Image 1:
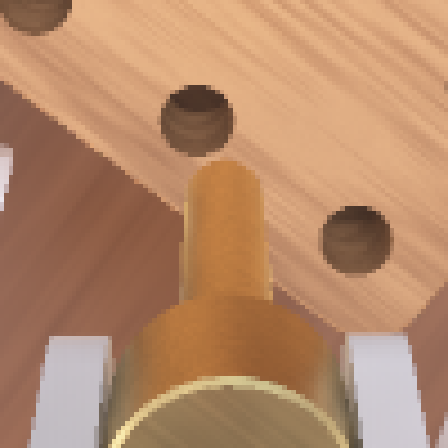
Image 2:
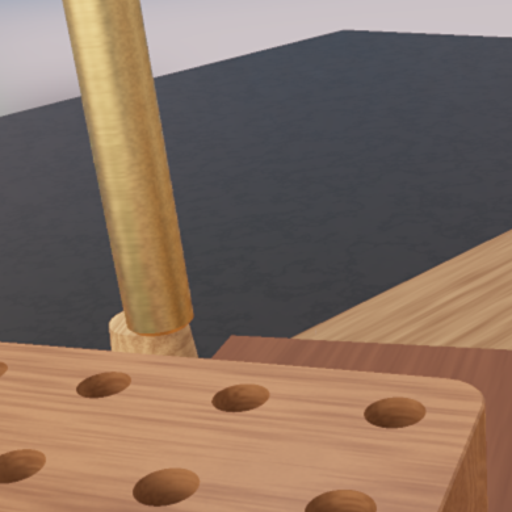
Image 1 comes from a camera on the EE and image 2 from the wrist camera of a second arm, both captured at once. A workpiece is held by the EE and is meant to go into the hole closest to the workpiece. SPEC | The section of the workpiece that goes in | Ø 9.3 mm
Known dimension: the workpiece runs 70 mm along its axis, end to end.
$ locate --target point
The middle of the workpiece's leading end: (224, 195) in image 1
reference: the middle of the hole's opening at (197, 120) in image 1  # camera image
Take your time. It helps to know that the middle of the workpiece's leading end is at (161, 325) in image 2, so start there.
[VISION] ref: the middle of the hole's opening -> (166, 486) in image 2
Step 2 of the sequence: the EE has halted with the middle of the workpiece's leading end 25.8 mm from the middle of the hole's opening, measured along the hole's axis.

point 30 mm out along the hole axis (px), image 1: (193, 209)
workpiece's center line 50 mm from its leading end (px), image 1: (227, 388)
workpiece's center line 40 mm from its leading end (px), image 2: (105, 24)
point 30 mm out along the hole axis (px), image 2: (130, 303)
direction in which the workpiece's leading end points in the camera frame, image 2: [0.11, 0.91, 0.39]
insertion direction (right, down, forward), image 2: [0.10, 0.89, 0.44]
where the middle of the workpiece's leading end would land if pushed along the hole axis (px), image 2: (189, 481)
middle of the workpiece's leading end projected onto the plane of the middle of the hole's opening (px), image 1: (223, 121)
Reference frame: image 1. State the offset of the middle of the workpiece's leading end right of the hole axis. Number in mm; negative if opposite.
3.6
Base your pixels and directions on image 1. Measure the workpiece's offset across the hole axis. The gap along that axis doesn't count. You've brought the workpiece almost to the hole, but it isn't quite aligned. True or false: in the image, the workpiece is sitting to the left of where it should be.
False
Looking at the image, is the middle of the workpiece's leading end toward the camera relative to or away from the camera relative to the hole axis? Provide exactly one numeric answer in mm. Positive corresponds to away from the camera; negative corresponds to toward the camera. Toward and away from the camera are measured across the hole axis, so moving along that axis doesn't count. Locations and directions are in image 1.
0.0
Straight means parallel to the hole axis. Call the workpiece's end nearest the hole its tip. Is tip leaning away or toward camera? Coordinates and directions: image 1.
away
